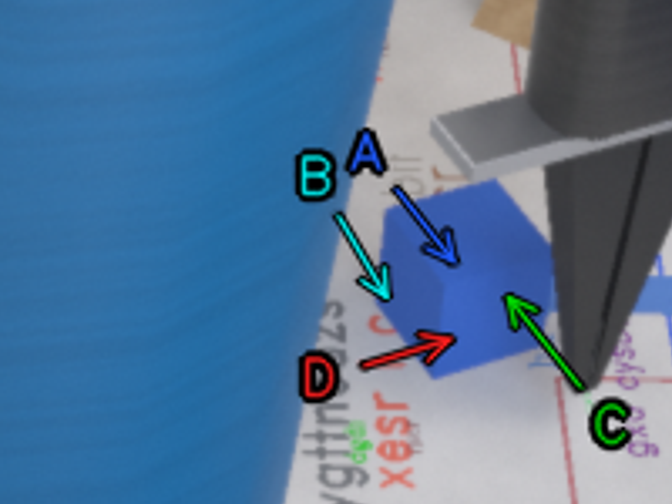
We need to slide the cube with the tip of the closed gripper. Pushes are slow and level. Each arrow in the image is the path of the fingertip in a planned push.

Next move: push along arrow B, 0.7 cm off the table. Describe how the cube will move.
It slides, and turns counterclockwise by about 15° (seen from above).
